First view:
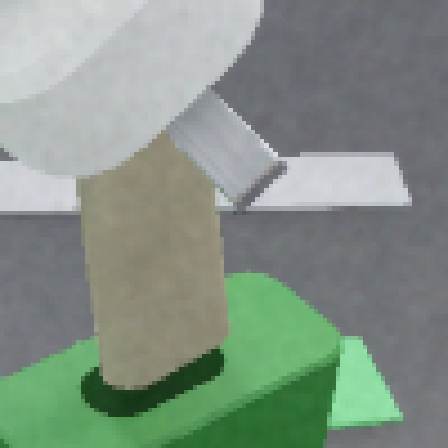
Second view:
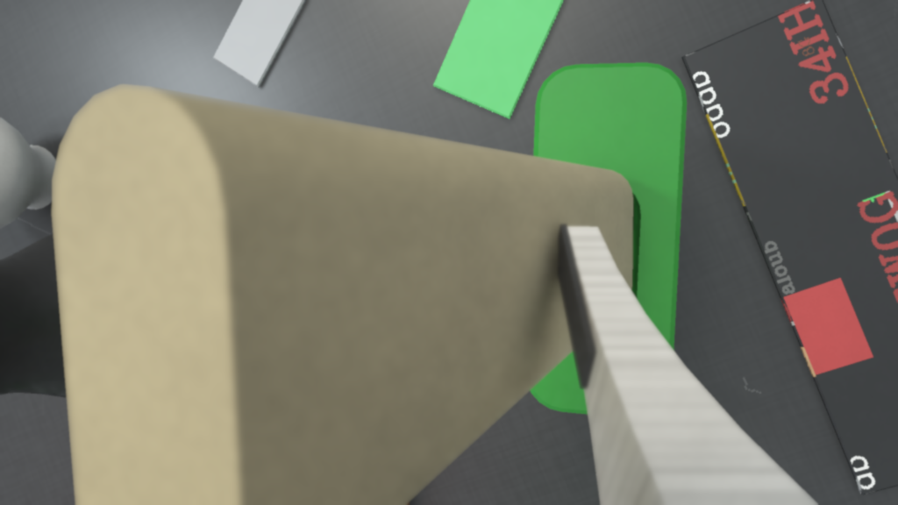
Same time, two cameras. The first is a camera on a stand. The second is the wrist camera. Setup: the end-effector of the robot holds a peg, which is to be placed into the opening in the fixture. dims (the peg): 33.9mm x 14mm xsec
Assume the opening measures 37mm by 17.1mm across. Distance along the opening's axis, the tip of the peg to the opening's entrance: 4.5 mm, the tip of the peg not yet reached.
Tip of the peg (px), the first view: (166, 351)
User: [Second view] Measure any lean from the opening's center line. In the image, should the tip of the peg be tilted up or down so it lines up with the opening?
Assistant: down
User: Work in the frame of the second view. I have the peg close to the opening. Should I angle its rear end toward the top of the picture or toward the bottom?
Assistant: Top
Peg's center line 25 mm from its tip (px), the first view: (154, 255)
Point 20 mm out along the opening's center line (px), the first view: (161, 305)
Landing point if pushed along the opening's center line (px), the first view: (164, 367)
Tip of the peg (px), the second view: (602, 241)
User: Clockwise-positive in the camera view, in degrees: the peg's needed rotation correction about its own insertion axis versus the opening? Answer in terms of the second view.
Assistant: 2.1°
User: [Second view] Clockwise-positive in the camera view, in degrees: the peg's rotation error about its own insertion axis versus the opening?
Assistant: -2.1°
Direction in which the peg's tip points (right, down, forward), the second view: [0.44, -0.09, 0.89]
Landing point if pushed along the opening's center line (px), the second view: (601, 240)
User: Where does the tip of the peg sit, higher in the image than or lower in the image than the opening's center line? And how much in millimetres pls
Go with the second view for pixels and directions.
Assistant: 3.7 mm higher
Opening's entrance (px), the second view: (602, 255)
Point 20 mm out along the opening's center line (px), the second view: (606, 260)
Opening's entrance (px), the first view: (152, 374)
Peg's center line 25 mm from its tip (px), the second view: (575, 250)
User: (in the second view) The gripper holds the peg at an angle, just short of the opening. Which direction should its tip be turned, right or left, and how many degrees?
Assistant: Left, 14.0 degrees
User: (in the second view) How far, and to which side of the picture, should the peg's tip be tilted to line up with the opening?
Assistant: 14.0° to the left
